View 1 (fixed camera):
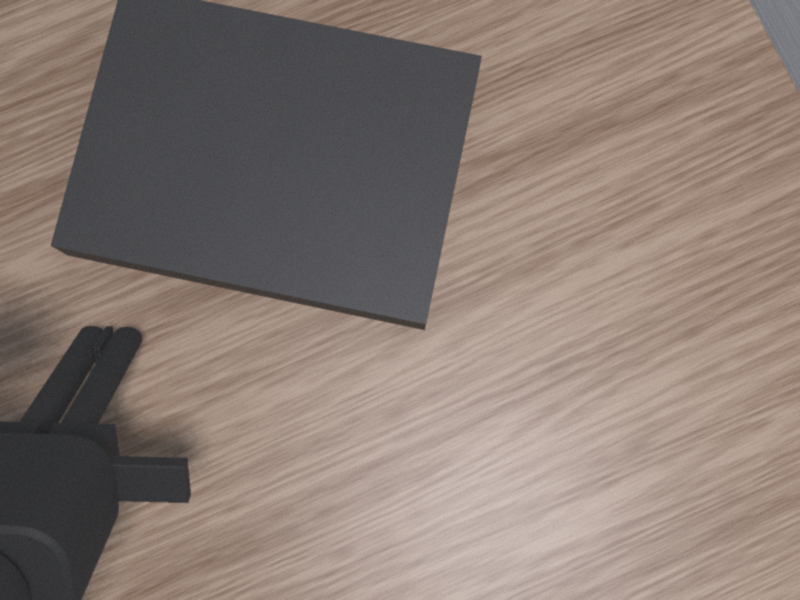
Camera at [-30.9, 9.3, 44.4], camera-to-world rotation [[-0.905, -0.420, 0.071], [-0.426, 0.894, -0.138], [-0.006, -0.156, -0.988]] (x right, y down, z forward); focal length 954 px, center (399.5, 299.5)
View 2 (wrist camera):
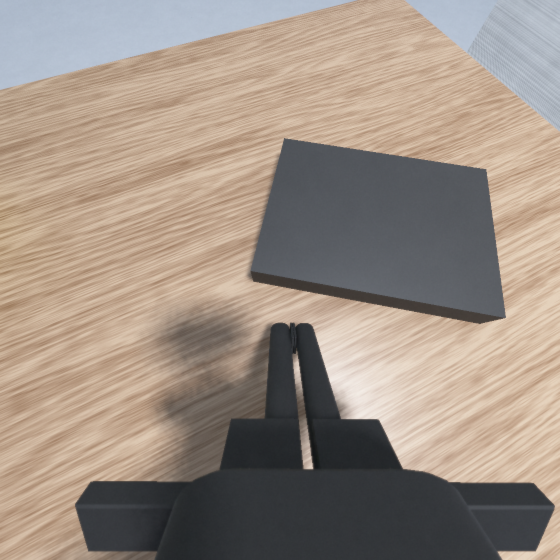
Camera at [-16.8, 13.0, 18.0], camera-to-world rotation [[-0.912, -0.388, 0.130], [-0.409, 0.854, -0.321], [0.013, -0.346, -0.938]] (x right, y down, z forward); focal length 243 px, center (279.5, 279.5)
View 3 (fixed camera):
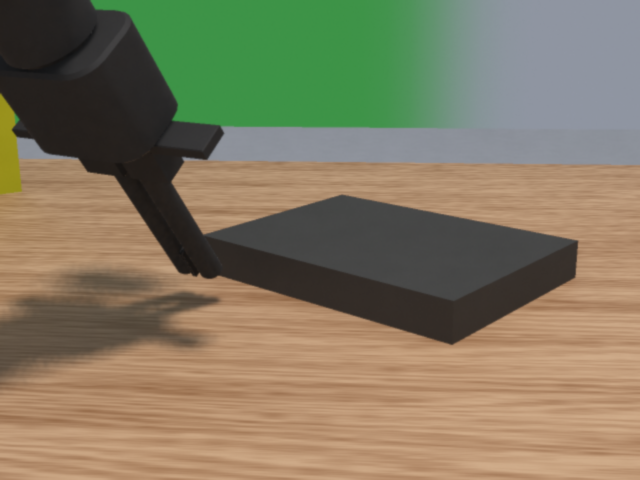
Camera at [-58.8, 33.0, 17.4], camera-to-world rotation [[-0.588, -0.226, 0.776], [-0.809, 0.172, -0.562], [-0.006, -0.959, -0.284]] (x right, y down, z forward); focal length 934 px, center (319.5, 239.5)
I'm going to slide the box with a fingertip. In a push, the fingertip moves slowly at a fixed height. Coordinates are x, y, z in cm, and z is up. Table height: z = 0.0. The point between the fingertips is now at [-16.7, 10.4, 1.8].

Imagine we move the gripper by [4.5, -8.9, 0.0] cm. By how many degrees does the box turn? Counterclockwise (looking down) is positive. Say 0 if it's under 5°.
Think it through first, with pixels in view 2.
The push goes from [292, 330] to [284, 204].
In view 2, it goes mostly up.
The center of mass is at [373, 223]. Projected to the push's height, it's at [377, 218].
The push's line passes left of the center of mass.
Pushing up, left of the center of mass, turns it clockwise.
Answer: -31

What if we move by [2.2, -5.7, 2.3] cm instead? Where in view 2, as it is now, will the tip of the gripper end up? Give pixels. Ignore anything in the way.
[296, 231]

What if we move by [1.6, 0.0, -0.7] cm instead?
[270, 322]
